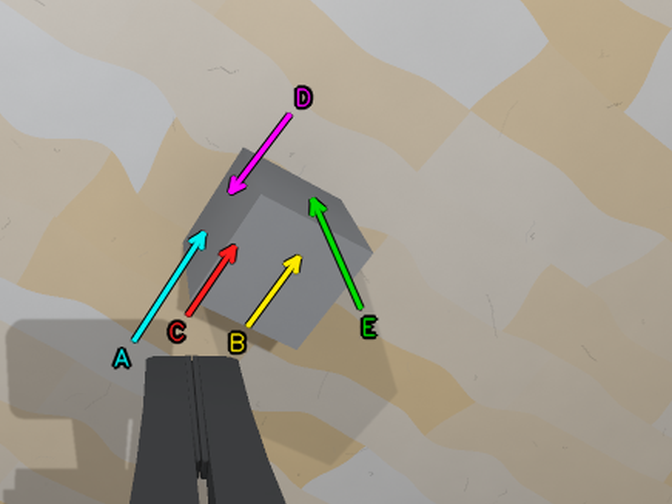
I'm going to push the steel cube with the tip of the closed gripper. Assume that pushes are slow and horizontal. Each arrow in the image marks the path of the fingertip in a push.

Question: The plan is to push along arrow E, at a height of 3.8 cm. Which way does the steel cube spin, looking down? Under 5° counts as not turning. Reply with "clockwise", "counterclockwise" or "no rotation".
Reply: counterclockwise
